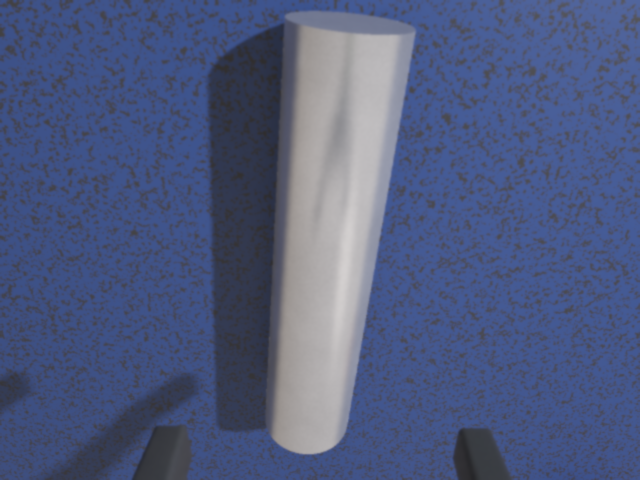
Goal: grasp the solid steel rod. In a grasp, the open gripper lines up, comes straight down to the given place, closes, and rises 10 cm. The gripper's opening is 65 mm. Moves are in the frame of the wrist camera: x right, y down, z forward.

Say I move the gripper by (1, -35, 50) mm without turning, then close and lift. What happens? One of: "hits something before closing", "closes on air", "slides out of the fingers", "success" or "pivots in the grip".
slides out of the fingers
